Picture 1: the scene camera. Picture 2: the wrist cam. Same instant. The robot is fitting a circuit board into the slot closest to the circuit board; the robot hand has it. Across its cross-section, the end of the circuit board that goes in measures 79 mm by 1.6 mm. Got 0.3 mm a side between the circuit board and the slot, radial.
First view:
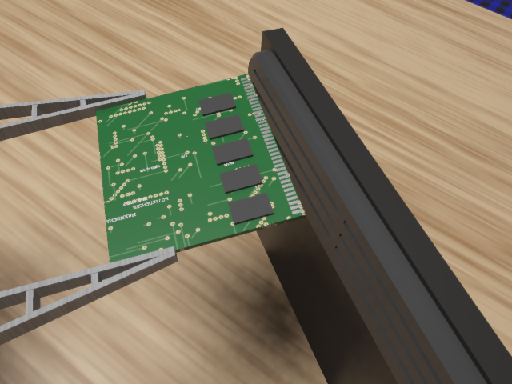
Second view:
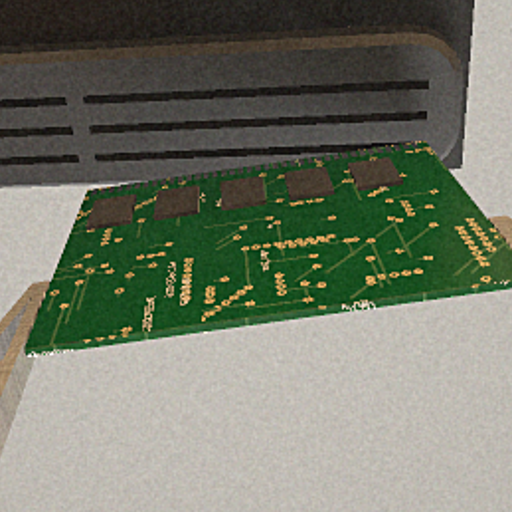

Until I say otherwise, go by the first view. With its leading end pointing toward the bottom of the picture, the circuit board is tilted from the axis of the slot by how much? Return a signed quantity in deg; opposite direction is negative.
-1
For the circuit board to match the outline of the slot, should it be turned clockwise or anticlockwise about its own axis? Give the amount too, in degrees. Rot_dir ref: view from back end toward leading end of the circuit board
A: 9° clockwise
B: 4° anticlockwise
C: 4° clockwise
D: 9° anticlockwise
C
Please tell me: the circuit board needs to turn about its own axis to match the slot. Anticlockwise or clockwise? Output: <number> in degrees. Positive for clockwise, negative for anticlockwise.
4
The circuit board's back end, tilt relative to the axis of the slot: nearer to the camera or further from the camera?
further
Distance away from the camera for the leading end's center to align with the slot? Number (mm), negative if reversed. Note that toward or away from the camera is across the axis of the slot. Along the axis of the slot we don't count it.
0
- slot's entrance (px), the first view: [291, 133]
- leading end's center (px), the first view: [273, 136]
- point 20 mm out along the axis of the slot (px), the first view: [242, 144]
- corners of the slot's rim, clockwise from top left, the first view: [254, 69], [337, 207], [336, 211], [254, 73]
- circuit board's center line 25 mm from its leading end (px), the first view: [209, 153]
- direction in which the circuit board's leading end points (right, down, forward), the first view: [0.96, -0.26, 0.08]
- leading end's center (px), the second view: [255, 168]
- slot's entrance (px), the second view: [256, 151]
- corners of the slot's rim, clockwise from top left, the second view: [99, 153], [420, 141], [420, 149], [100, 161]
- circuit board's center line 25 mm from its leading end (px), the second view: [262, 211]
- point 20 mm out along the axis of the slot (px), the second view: [251, 196]
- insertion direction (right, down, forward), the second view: [0.07, -0.53, 0.85]
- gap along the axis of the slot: 7 mm
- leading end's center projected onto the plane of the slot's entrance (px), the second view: [257, 152]
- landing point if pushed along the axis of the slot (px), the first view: [291, 132]
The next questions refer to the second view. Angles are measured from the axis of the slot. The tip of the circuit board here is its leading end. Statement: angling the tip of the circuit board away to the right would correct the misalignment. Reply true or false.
true
